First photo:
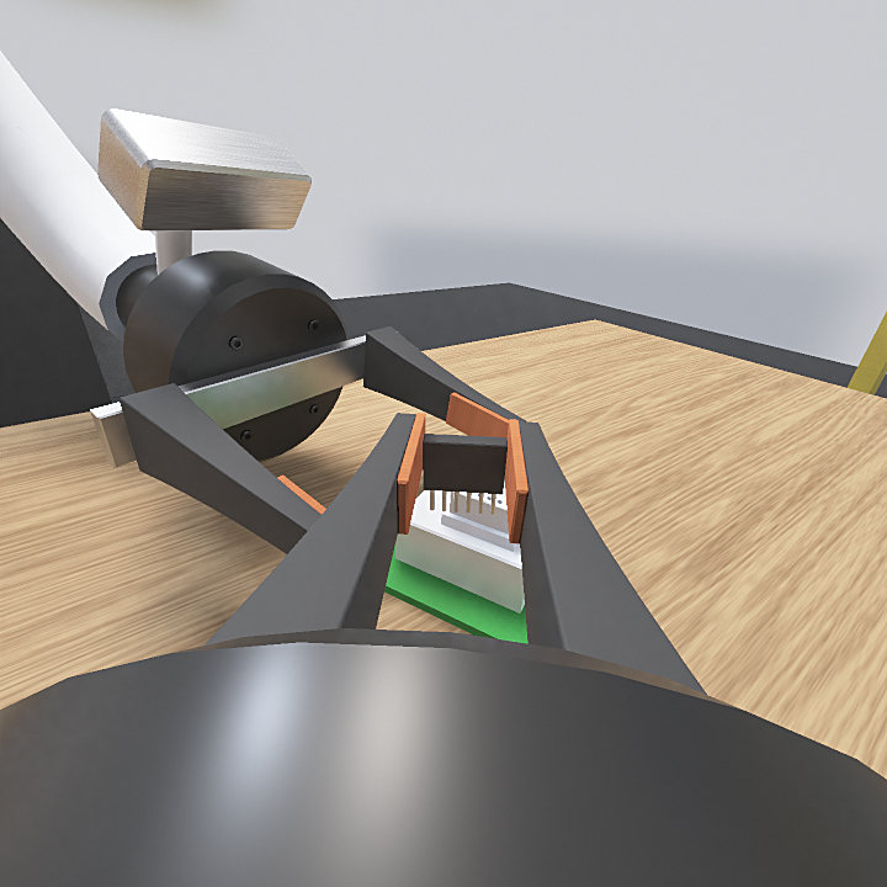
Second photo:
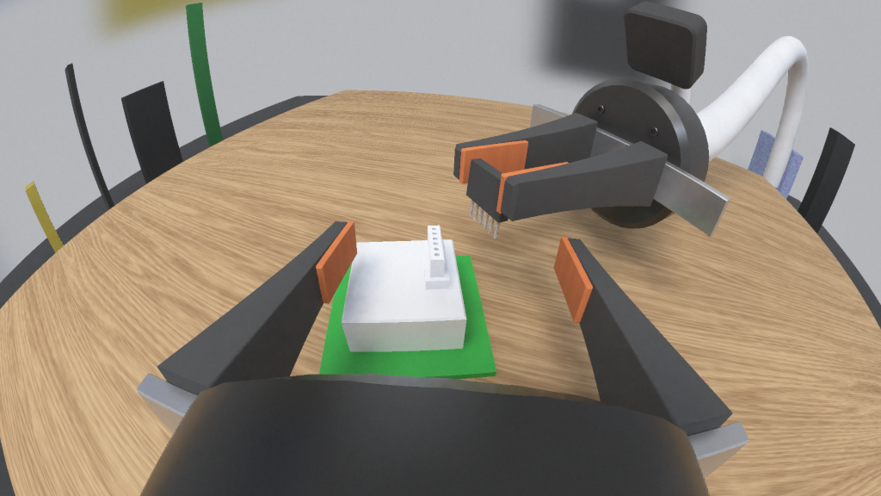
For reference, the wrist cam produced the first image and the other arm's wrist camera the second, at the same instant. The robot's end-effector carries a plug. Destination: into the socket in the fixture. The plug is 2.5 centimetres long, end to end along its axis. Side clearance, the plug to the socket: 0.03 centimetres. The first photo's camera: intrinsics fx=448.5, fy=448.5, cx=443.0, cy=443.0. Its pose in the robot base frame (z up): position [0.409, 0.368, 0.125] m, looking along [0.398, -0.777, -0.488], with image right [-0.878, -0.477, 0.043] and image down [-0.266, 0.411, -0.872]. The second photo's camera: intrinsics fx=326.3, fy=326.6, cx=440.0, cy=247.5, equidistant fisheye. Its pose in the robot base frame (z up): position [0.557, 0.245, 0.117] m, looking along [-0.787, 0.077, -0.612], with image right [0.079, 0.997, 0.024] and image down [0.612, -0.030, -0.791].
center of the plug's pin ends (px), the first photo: (462, 511)
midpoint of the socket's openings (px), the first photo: (485, 496)
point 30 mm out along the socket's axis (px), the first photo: (494, 414)
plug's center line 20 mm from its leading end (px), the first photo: (464, 453)
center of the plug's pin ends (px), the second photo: (482, 225)
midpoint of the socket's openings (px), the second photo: (435, 240)
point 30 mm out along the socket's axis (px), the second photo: (436, 172)
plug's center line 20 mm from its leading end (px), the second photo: (490, 181)
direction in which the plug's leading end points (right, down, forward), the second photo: [-0.09, 0.79, 0.61]
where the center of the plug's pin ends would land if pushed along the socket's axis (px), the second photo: (480, 239)
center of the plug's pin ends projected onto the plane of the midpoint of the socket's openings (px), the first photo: (460, 528)
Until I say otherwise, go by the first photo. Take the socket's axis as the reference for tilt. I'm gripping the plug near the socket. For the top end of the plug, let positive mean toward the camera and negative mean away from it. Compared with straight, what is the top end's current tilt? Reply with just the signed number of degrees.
3
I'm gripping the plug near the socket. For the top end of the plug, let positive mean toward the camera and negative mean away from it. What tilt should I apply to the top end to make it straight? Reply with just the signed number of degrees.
-3
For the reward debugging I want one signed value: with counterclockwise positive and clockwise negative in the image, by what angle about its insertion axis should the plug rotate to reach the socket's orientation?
-24°
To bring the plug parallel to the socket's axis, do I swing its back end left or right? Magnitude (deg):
right, 2°
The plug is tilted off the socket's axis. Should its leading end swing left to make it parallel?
yes
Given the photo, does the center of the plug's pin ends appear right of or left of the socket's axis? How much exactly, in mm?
left, 7 mm
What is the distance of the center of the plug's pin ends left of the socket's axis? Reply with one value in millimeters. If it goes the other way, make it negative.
7
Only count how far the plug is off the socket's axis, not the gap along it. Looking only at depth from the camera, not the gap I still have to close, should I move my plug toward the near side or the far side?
Toward the far side.
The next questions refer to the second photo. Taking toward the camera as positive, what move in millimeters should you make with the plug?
3 mm
